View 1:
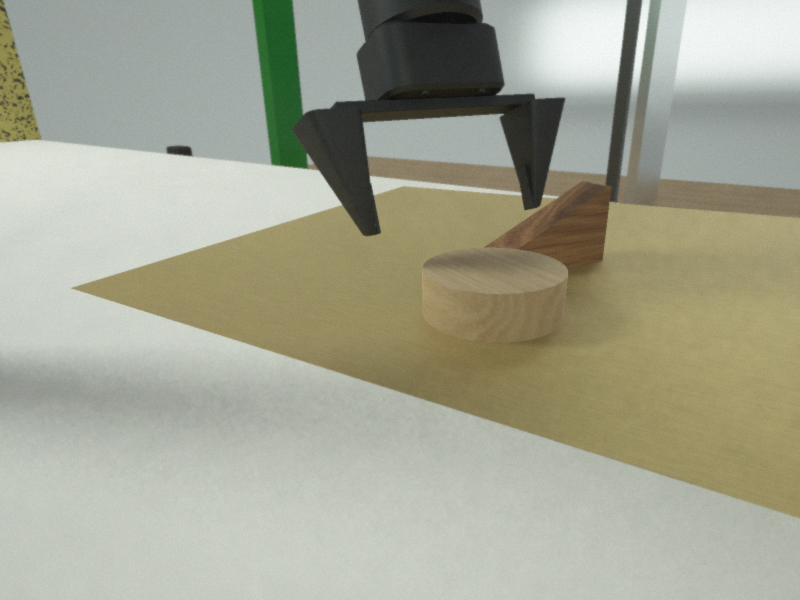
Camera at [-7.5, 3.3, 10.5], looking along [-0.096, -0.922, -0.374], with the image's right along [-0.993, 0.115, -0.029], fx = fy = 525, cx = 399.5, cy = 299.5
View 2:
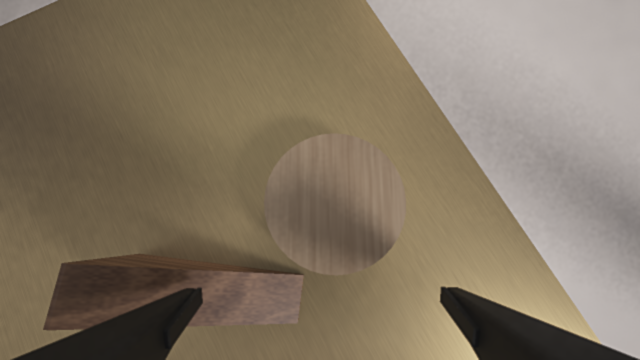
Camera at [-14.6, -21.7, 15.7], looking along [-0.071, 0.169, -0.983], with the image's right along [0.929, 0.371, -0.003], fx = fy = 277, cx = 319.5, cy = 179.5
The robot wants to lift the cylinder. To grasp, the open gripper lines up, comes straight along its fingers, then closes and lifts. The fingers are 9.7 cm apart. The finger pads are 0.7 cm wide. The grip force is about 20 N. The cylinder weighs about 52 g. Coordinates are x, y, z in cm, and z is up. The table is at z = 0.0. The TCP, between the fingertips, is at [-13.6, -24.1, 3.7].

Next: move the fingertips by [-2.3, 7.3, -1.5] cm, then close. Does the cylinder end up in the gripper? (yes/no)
no

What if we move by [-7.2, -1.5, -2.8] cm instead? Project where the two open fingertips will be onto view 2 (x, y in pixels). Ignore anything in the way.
[88, 257] and [275, 256]

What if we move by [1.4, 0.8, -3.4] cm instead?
[258, 276] and [441, 275]
